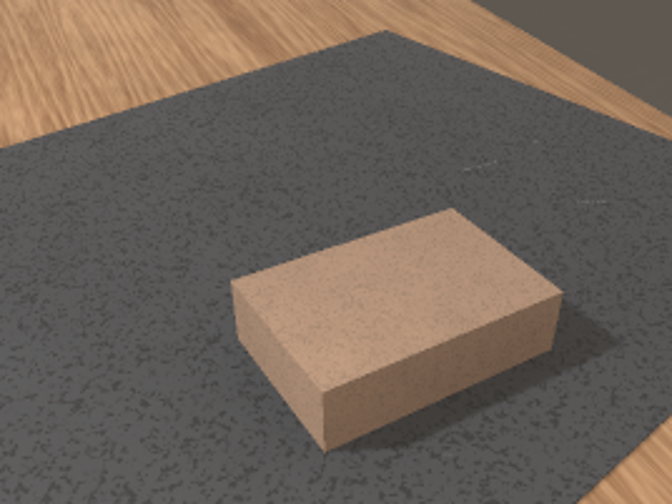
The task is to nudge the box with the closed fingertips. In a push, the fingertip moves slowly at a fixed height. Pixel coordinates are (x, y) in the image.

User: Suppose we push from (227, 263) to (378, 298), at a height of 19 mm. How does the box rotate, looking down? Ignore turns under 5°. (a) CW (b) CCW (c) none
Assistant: b
